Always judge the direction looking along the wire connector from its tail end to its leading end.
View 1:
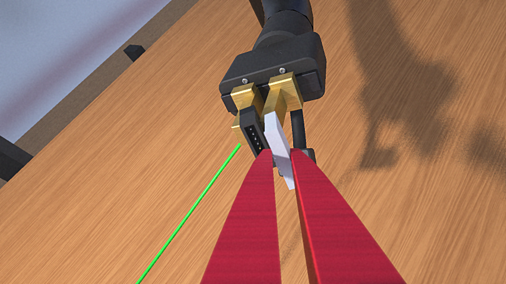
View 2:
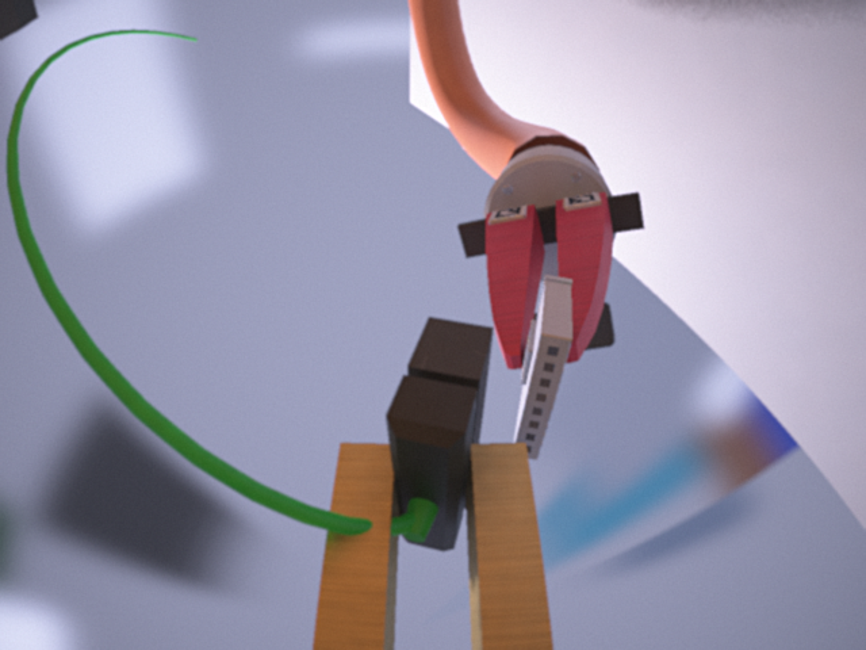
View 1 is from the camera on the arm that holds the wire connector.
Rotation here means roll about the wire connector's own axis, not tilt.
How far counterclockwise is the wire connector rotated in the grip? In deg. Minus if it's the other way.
+21

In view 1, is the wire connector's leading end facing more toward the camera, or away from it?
Away

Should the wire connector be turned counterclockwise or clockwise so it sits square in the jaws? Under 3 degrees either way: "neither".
Clockwise
